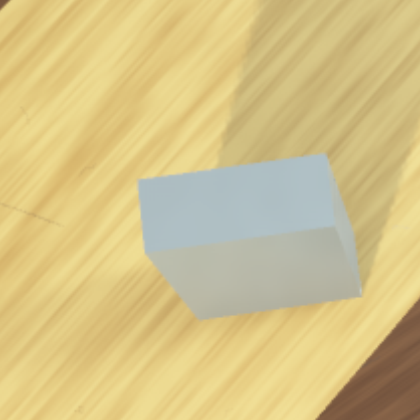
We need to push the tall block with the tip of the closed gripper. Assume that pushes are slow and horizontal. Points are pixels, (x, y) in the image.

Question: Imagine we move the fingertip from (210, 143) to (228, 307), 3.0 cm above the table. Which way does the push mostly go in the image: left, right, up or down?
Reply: down

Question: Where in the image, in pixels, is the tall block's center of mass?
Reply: (258, 242)

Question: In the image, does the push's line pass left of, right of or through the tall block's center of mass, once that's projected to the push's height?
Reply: Left of it

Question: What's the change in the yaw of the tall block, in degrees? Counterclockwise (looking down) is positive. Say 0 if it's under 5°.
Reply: 47
